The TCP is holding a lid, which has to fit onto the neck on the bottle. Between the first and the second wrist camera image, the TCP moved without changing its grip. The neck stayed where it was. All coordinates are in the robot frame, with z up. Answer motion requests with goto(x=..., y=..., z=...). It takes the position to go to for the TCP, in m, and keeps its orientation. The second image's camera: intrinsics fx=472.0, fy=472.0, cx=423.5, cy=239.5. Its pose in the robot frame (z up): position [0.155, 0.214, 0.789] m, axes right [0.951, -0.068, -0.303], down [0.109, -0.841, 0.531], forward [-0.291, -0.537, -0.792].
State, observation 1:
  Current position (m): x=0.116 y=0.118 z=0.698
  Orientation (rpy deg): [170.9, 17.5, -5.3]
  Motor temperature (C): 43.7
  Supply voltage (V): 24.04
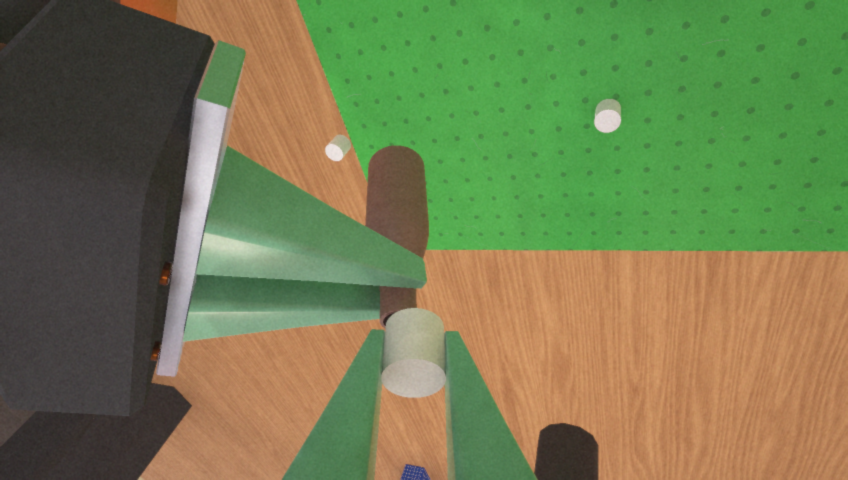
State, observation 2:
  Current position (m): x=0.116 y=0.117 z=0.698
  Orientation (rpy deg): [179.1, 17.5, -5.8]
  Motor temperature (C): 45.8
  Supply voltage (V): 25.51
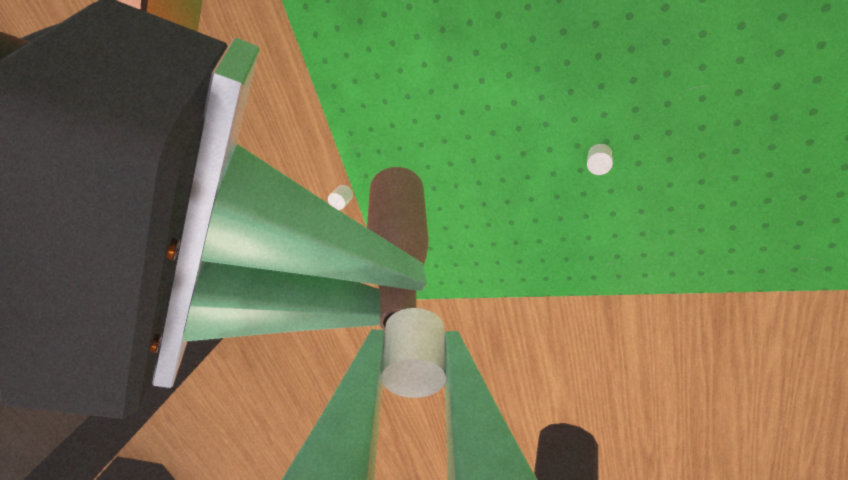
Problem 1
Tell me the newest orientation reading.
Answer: [179.1, 17.5, -5.8]
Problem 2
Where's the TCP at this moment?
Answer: x=0.116 y=0.117 z=0.698
